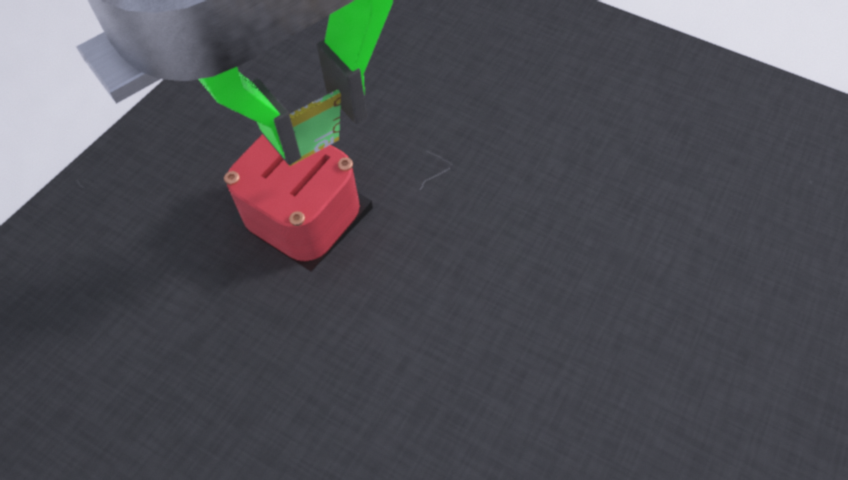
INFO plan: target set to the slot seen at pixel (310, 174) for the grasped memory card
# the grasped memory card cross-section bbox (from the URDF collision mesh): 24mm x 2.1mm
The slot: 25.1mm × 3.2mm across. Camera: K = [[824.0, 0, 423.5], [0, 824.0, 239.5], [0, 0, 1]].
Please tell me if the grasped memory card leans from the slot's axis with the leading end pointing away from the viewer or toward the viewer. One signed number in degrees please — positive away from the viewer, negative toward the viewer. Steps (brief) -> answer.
Leading end at (313, 151)
30 mm back along its center line: (313, 107)
If it were straight, that would be at (301, 105)
The difference has a component of 4.3 px toward the viewer
At about 2.07 px/mm, that's 4.3 / 2.07 = 2.1 mm
Its tail end leans asin(2.1 / 30) = 4° that way, so its leading end points away from the viewer
Answer: +4

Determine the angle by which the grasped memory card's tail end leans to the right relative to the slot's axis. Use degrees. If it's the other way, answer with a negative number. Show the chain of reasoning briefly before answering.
Leading end at (313, 151)
30 mm back along its center line: (313, 107)
If it were straight, that would be at (301, 105)
The difference has a component of 11.0 px to the right
At about 2.65 px/mm, that's 11.0 / 2.65 = 4.2 mm
Its tail end leans asin(4.2 / 30) = 8° that way, so its leading end points to the left
Answer: +8

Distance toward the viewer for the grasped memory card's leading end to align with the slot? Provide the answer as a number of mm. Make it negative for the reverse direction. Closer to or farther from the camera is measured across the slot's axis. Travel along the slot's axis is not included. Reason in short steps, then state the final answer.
Leading end at (313, 151), slot at (310, 174)
Gap along the axis ≈ 22.0 mm
Pushed straight in, it lands at (320, 181)
Its miss has a component of 8.6 px toward the viewer
Scale that way ≈ 1.9 px/mm
Offset = 8.6 / 1.9 = 4.5 mm
Answer: -4.5

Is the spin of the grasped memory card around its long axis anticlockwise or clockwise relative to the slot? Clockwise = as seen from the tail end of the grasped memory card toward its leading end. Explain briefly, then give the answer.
Across its leading end, its midline runs from (288, 165) to (337, 138)
Matched to the slot, that would run from (294, 170) to (331, 133)
So it's rolled about 18° clockwise
Answer: Clockwise

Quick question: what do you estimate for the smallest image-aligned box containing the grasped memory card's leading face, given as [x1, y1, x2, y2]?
[286, 136, 338, 166]

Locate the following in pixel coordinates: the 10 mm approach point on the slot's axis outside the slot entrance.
(306, 161)

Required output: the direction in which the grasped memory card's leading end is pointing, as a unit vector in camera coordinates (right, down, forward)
[-0.12, 0.46, 0.88]

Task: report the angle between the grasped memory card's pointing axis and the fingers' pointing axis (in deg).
9°

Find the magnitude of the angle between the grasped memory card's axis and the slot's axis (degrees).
9°
